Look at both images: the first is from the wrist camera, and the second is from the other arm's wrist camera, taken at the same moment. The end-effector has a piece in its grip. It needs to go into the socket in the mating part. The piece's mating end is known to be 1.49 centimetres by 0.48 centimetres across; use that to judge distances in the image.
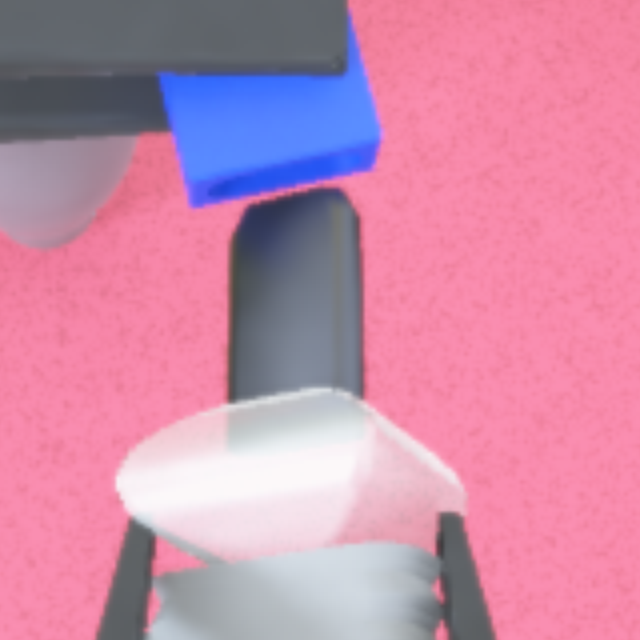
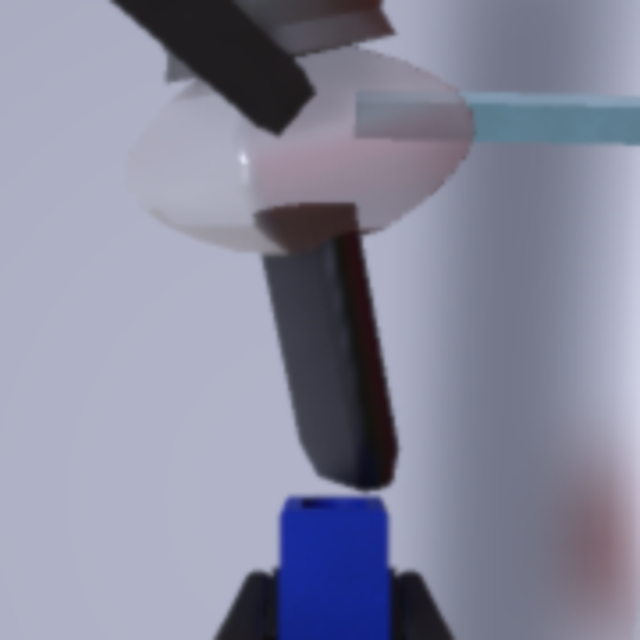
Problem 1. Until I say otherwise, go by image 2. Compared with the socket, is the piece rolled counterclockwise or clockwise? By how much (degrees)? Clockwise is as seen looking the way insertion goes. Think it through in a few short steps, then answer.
Across its tip, its midline runs from (338, 483) to (369, 472)
Matched to the socket, that would run from (335, 481) to (372, 474)
So it's rolled about 29° counterclockwise
=> Counterclockwise, 29 degrees

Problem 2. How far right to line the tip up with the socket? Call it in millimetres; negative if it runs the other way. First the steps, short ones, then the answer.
Tip at (353, 478), socket at (334, 502)
Gap along the axis ≈ 2.3 mm
Pushed straight in, it lands at (353, 501)
Its miss has a component of 19.7 px right
Scale that way ≈ 10.16 px/mm
Offset = 19.7 / 10.16 = 1.9 mm
=> -1.9

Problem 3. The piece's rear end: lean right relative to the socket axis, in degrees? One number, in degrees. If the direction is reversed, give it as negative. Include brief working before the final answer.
Tip at (353, 478)
30 mm back along its center line: (294, 170)
If it were straight, that would be at (354, 168)
The difference has a component of 58.5 px left
At about 10.64 px/mm, that's 58.5 / 10.64 = 5.5 mm
Its rear end leans asin(5.5 / 30) = 11° that way, so its tip points right
=> -11

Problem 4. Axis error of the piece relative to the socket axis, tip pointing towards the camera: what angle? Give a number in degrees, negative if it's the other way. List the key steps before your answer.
If it were straight, the piece would be seen about 87° from end-on
It's seen about 73° from end-on
Its rear end leans 87 - 73 = 14° closer to the camera, so its tip points farther from the camera
=> -14

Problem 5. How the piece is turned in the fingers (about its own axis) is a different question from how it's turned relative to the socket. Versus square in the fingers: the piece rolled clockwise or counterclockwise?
Counterclockwise

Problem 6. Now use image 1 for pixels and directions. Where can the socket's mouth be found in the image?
(285, 176)

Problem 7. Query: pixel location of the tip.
(294, 201)

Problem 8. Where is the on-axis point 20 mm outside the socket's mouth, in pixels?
(331, 361)

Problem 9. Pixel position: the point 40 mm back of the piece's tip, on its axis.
(294, 578)

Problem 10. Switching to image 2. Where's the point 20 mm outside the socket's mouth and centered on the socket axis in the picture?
(334, 296)

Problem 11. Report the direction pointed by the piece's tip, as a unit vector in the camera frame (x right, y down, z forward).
[0.19, 0.93, 0.31]

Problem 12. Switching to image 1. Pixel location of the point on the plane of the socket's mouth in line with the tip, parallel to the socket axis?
(289, 180)

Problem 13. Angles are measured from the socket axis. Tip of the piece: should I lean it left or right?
Left.

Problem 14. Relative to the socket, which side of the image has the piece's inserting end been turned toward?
Right
